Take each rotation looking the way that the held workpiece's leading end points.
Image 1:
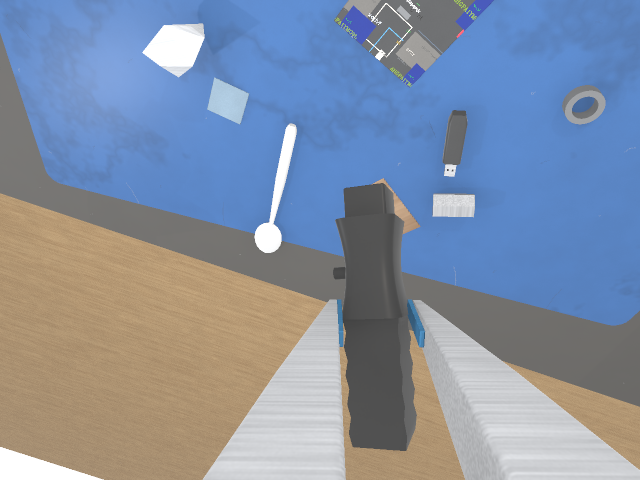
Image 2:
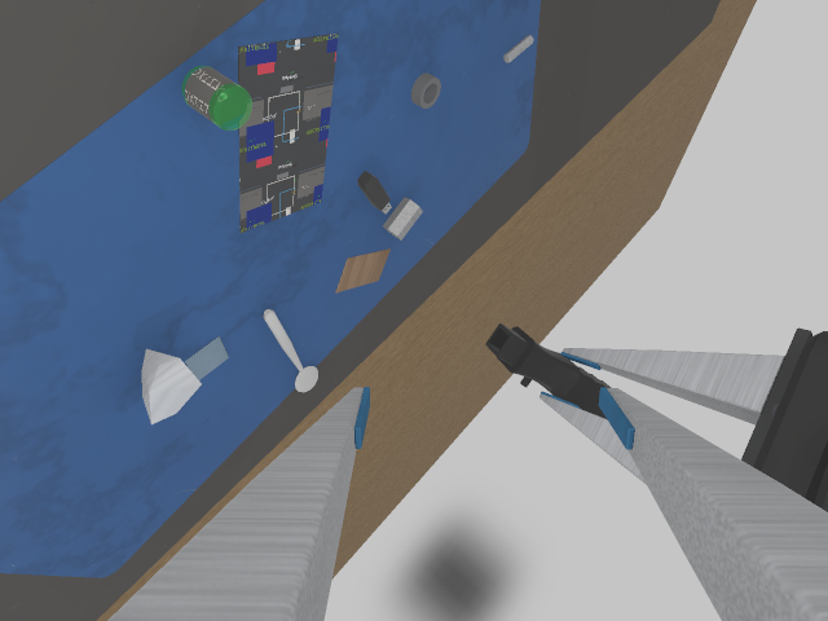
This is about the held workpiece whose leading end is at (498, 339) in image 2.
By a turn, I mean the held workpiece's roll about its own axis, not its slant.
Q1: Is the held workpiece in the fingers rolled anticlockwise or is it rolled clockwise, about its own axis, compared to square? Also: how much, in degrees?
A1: 18 degrees anticlockwise

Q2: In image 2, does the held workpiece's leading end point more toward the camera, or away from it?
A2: Toward
